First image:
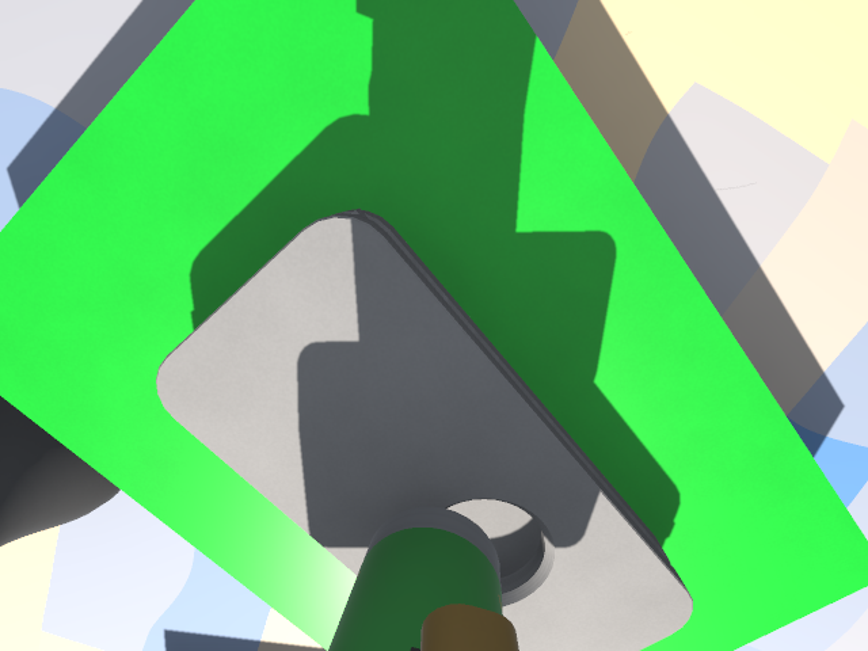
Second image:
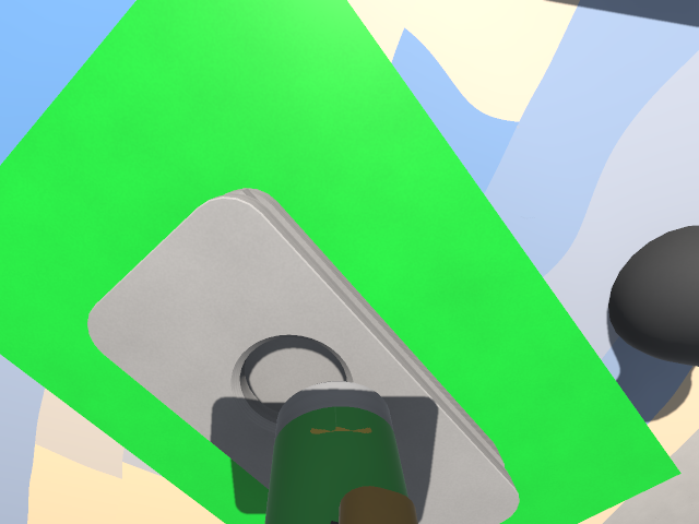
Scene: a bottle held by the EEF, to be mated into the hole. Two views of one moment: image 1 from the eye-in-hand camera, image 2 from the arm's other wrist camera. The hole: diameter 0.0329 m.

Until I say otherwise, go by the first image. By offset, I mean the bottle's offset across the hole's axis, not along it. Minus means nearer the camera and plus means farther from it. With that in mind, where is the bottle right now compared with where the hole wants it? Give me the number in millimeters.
-5.2 mm
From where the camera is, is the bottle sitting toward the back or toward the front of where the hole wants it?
front
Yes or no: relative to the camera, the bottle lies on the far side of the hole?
No
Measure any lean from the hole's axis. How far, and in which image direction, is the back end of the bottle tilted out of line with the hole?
5° to the left
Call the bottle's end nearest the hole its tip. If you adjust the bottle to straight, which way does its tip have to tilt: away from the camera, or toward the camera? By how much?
Toward the camera, 10 degrees
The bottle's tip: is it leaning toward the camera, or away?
away
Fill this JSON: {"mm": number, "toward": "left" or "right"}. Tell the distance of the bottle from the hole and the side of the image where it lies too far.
{"mm": 12.4, "toward": "left"}
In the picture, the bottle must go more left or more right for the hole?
More right
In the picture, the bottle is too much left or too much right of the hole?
Too much left
